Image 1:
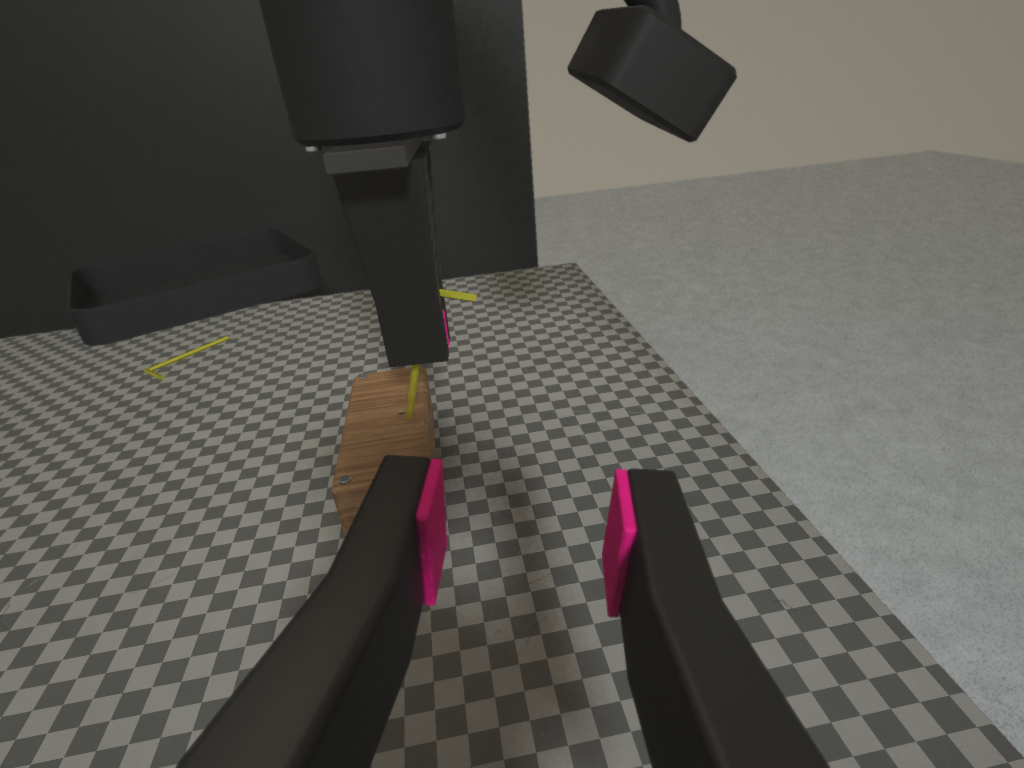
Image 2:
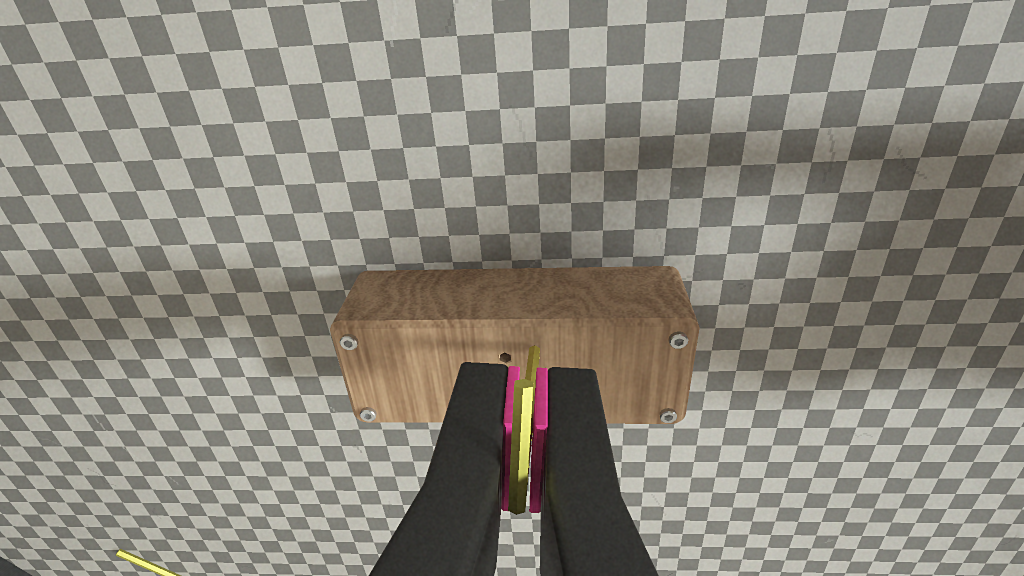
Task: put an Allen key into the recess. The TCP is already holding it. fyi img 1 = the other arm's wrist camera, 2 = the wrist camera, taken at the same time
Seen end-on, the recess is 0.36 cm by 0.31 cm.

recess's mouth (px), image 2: (504, 358)
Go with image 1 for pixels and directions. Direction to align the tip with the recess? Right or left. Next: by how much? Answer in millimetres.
3 mm left
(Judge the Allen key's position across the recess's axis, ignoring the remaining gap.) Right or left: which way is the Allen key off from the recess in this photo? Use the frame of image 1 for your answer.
It's off to the right.
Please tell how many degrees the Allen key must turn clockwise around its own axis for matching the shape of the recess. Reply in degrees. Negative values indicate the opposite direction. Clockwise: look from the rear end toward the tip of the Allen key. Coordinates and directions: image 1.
-4.3
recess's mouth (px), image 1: (401, 413)
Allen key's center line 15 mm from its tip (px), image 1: (412, 388)
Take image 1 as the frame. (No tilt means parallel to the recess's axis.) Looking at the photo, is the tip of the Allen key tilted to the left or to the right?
To the left.
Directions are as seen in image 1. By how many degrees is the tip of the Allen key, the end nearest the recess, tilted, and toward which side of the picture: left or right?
15.4° to the left
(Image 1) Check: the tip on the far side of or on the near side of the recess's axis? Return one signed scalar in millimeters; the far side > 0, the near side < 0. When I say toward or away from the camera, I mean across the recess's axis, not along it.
-9
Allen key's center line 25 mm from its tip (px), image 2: (529, 396)
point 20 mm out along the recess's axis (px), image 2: (499, 412)
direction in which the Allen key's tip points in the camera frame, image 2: [0.08, -0.30, 0.95]
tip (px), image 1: (409, 418)
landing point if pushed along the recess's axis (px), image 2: (534, 346)
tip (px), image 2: (534, 350)
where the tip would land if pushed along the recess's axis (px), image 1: (410, 421)
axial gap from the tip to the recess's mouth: 2 mm
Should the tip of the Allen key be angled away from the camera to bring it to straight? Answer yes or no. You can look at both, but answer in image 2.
no
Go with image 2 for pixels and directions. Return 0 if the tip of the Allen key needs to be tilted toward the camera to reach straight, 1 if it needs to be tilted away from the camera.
0
